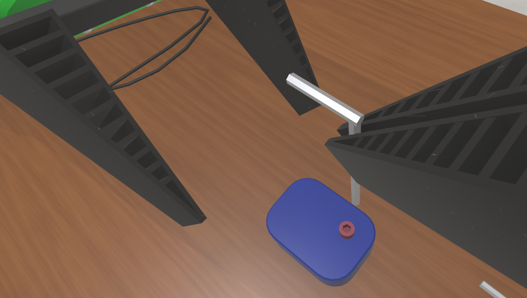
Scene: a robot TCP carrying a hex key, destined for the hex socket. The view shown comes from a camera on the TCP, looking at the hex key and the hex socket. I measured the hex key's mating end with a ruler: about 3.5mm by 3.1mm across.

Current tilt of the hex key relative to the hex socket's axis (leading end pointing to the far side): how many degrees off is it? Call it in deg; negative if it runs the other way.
-0.7
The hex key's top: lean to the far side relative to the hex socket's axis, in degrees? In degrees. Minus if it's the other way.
0.7
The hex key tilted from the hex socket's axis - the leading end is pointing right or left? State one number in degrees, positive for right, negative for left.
1.0
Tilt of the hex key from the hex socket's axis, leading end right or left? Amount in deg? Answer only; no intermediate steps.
1.0° right
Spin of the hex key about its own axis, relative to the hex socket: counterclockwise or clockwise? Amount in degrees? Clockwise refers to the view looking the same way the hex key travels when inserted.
Unclear from this view: somewhere between 9.0° clockwise and 21.0° counterclockwise. A closer look or another angle would help.
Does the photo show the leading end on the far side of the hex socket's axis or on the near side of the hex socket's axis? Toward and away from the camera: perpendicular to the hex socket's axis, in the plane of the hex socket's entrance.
far side
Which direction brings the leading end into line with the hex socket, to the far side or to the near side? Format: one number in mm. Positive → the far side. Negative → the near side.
-7
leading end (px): (355, 202)
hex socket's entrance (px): (346, 228)
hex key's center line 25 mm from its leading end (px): (355, 178)
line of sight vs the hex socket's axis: 14.8°
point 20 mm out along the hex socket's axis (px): (346, 215)
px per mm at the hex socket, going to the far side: 2.2
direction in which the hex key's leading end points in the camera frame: [0.22, 0.46, 0.86]
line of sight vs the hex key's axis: 19.5°
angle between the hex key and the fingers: 45.0°
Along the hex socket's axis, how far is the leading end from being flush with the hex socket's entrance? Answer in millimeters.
Unclear from nearly end-on: about 0 to 18 mm. A side view would settle it.
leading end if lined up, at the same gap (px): (346, 219)
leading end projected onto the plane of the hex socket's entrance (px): (355, 212)
